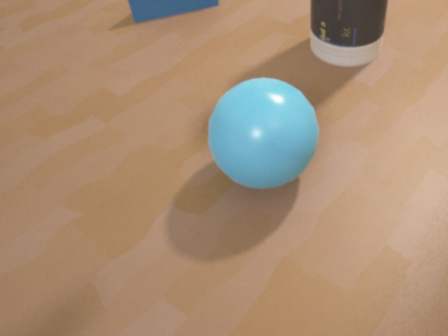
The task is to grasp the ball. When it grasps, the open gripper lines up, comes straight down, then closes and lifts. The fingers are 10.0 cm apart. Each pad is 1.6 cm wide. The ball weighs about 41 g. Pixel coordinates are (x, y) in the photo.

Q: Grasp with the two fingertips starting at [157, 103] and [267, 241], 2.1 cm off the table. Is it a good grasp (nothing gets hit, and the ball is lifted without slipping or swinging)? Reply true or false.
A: false
